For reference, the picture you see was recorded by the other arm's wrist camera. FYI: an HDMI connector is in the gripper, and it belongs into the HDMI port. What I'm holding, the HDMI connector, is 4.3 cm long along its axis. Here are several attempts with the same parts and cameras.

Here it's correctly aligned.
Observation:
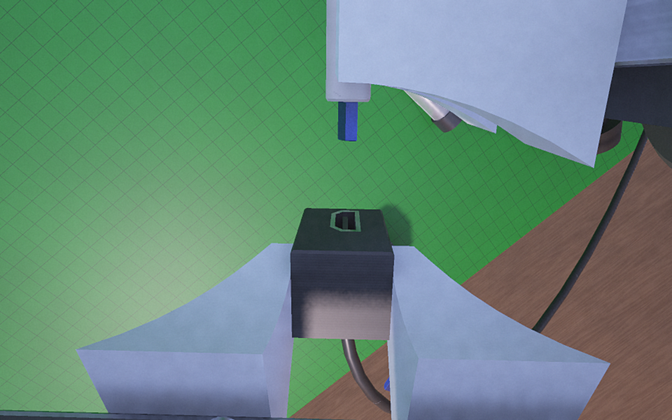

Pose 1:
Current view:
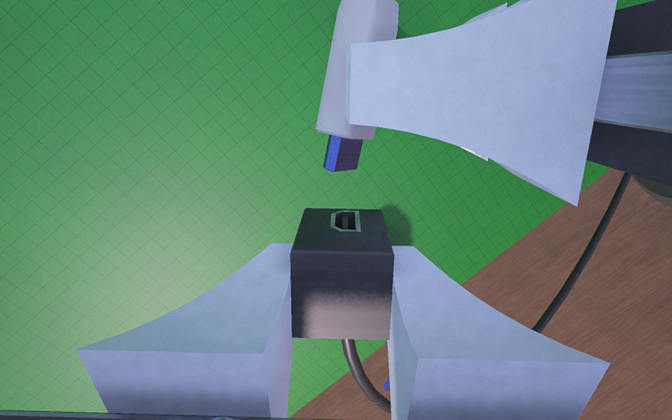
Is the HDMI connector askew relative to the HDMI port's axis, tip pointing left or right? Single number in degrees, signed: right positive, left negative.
-11
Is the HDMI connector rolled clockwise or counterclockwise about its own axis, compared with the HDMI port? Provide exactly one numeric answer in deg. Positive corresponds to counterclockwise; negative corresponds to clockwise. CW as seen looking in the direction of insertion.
-27
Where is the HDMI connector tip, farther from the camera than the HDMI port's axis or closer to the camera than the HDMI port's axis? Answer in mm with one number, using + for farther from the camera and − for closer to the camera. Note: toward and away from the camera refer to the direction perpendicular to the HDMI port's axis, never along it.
+6
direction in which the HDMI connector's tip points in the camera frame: [-0.20, 0.95, 0.24]
